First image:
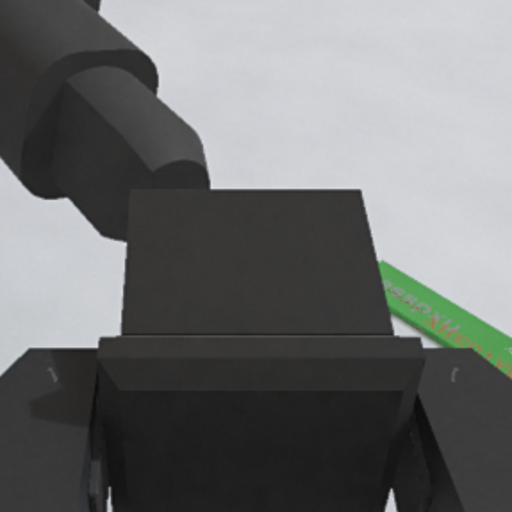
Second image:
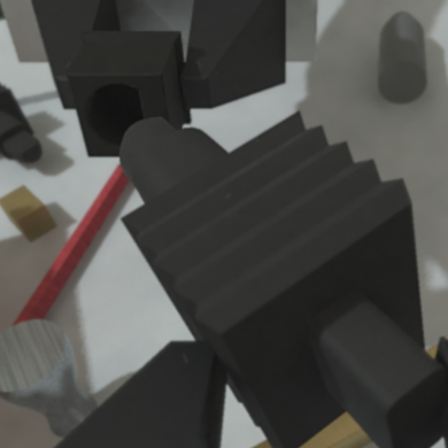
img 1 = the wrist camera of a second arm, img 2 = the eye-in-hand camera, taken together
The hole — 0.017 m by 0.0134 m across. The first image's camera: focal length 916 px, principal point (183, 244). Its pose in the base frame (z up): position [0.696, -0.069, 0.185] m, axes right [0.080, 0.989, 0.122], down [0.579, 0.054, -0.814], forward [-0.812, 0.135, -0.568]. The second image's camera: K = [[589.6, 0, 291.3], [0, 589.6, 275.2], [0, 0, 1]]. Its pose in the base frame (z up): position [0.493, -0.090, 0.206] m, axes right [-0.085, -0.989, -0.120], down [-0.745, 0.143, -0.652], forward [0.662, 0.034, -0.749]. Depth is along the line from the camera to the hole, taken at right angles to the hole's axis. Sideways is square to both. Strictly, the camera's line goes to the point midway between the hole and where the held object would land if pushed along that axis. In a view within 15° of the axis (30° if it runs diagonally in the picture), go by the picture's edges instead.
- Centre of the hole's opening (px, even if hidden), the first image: (240, 270)
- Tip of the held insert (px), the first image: (168, 204)
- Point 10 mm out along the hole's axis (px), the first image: (236, 208)
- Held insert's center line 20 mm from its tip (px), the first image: (83, 119)
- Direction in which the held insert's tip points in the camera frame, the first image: [0.55, 0.57, -0.61]
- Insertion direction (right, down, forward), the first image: [0.00, 0.67, -0.75]
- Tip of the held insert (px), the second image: (146, 143)
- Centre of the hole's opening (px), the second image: (122, 118)
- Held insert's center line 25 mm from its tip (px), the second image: (195, 194)
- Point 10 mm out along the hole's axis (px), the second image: (113, 138)
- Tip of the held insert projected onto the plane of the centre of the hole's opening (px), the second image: (154, 120)
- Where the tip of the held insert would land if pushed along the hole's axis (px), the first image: (166, 273)
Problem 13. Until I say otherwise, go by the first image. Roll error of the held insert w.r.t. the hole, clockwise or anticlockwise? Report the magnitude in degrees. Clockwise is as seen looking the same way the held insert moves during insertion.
Anticlockwise, 15°
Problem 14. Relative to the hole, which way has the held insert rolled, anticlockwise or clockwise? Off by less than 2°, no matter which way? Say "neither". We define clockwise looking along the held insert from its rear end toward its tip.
Anticlockwise
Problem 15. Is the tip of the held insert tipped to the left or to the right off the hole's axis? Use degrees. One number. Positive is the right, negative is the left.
33
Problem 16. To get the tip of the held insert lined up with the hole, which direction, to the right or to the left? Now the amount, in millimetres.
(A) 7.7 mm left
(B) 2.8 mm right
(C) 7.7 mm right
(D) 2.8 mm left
C
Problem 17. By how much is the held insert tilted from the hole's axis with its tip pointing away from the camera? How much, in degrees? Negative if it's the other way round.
2
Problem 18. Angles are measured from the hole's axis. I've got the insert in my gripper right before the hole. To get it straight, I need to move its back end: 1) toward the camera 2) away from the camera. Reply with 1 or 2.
2
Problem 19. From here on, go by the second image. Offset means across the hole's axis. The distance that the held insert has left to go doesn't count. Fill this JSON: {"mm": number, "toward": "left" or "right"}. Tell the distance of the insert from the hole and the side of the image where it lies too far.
{"mm": 7.1, "toward": "right"}
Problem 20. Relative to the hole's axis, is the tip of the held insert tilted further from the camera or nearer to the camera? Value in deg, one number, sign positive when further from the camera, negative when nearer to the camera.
18
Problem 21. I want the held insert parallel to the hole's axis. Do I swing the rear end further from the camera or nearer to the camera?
Further
